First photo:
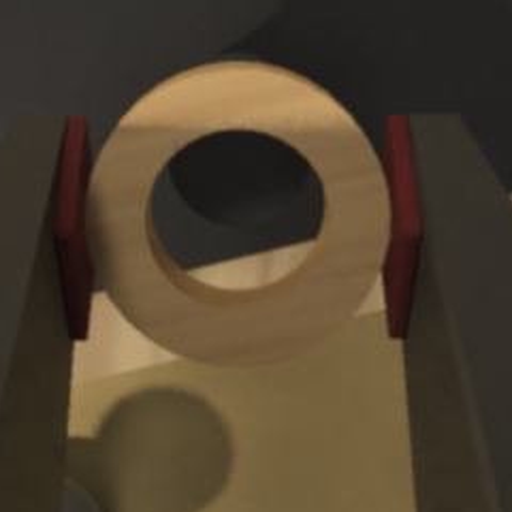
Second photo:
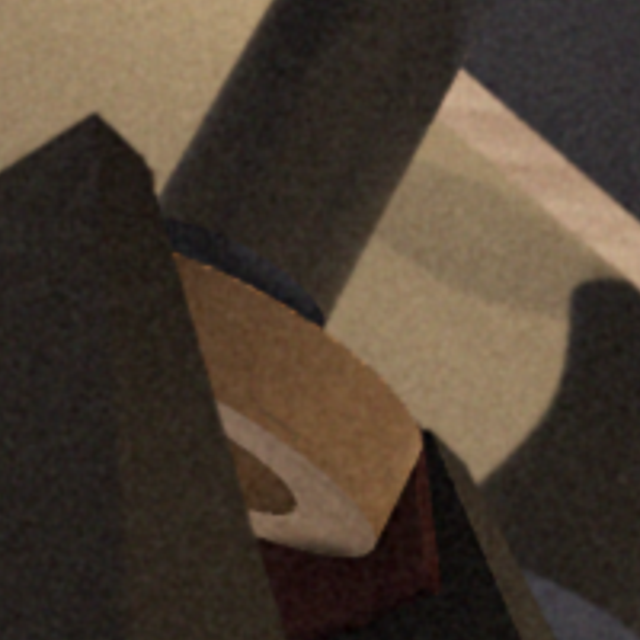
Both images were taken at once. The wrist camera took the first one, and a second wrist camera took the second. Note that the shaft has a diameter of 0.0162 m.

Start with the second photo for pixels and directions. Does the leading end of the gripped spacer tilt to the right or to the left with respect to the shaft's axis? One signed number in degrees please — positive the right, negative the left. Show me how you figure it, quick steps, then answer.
Leading end at [229, 354]
10 mm back along its center line: [165, 471]
If it were straight, that would be at [165, 471]
The difference has a component of 0.0 px to the right
At about 13.98 px/mm, that's 0.0 / 13.98 = 0.0 mm
Its rear end leans asin(0.0 / 10) = 0° that way
So: 0

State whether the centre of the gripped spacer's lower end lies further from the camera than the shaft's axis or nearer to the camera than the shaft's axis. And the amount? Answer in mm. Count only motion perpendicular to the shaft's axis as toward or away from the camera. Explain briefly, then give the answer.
Leading end at [229, 354], shaft at [229, 280]
Gap along the axis ≈ 6.2 mm
Pushed straight on, it lands at [267, 284]
Its miss has a component of 14.5 px nearer to the camera
Scale that way ≈ 4.45 px/mm
Offset = 14.5 / 4.45 = 3.3 mm
So: Nearer, 3.3 mm

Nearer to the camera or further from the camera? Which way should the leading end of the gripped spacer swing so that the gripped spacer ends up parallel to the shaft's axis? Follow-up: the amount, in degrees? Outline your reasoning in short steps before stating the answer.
Leading end at [229, 354]
10 mm back along its center line: [165, 471]
If it were straight, that would be at [165, 471]
The difference has a component of 0.0 px further from the camera
At about 3.17 px/mm, that's 0.0 / 3.17 = 0.0 mm
Its rear end leans asin(0.0 / 10) = 0° that way
So: 0°
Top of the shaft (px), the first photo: [238, 157]
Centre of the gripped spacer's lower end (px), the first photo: [237, 204]
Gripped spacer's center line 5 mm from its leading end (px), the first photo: [237, 214]
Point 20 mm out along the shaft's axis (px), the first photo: [239, 191]
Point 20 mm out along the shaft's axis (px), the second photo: [103, 508]
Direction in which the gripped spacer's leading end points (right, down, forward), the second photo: [0.46, -0.82, 0.34]
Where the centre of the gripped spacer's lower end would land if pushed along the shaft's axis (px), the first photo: [237, 193]

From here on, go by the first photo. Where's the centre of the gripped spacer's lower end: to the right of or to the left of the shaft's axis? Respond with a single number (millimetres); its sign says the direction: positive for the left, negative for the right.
0.1

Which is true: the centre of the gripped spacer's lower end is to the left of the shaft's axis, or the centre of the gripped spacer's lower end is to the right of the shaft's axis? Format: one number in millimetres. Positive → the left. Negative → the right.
0.1

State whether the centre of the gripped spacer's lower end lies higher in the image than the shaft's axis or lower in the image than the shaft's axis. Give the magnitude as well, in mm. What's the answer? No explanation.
Lower, 4.2 mm

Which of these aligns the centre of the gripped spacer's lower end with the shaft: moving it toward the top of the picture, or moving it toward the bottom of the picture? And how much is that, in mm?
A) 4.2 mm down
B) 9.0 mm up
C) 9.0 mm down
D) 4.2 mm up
D
